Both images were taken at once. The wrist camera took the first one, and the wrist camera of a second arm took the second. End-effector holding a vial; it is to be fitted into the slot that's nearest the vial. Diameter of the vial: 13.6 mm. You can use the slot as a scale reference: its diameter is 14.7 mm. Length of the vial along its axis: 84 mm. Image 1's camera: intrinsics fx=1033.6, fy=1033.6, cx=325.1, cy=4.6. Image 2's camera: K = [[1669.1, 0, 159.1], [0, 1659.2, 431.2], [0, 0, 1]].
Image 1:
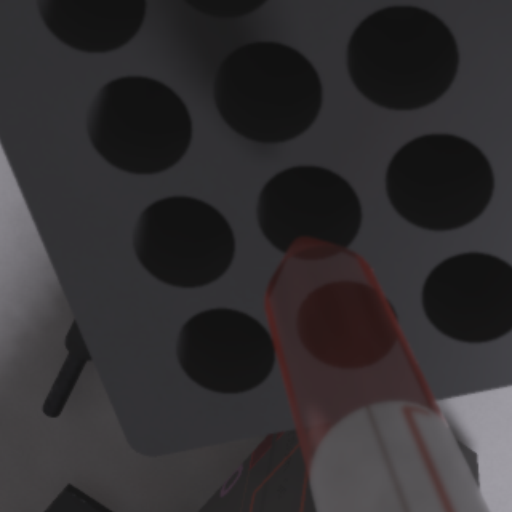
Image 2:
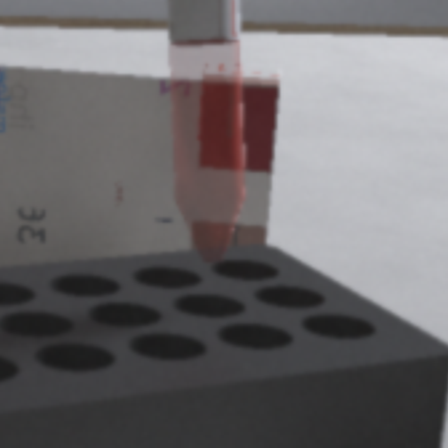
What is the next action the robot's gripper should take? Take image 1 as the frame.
Swing the vial's tail end 15° to the left and 6° away from the viewer, pivoting on its tip. Then slide it straight in.
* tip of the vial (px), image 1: (303, 248)
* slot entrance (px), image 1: (308, 213)
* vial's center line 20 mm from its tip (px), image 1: (334, 333)
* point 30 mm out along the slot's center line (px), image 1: (283, 348)
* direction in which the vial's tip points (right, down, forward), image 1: [-0.19, -0.25, 0.95]
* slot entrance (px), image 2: (208, 305)
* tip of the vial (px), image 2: (212, 261)
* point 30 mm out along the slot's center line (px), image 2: (219, 157)
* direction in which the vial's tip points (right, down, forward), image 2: [0.04, 0.99, 0.14]
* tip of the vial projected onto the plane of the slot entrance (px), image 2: (208, 305)
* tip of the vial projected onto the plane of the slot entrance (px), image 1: (310, 213)
